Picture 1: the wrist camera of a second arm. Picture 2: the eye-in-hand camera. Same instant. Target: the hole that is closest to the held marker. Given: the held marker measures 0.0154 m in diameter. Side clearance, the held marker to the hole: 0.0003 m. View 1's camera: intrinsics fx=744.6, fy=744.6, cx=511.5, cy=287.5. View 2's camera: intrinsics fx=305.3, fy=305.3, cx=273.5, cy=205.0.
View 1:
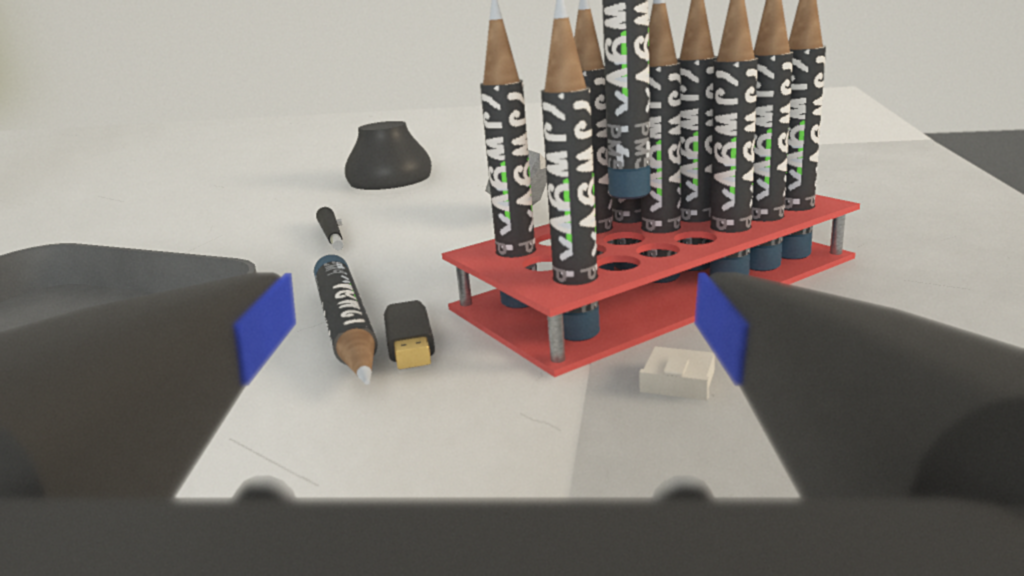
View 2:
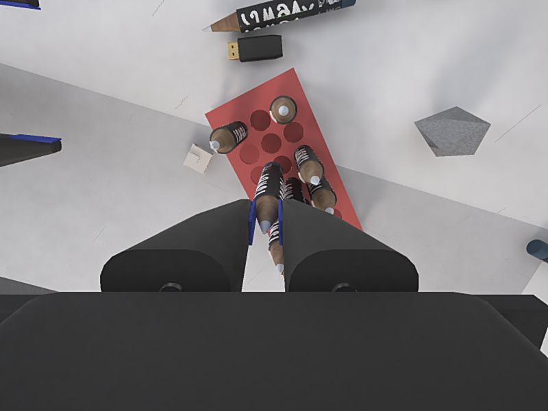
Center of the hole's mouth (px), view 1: [624, 238]
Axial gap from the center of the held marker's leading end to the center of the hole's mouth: 19.5 mm
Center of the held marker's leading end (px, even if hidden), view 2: [272, 171]
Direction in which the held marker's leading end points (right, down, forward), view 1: [0.08, 0.92, 0.38]

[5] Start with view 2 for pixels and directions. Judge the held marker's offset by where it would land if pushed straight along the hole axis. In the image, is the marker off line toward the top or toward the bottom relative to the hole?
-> Toward the bottom

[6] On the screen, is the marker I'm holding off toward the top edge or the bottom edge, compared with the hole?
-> bottom
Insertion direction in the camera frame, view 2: [0.03, -0.31, 0.95]
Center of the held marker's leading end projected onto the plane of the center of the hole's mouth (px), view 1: [630, 243]

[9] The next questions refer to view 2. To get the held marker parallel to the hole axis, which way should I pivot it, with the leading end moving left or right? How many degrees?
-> 0 deg
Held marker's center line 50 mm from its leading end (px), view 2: [270, 189]
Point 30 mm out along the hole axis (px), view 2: [281, 173]
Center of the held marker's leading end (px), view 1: [629, 194]
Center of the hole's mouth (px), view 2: [281, 165]
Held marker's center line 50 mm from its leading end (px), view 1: [626, 55]

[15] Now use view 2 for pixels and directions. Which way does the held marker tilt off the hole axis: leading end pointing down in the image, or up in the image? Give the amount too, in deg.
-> 0 deg
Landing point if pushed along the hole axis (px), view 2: [273, 166]

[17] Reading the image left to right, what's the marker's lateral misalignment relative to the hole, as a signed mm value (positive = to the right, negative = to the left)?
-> -6.6 mm
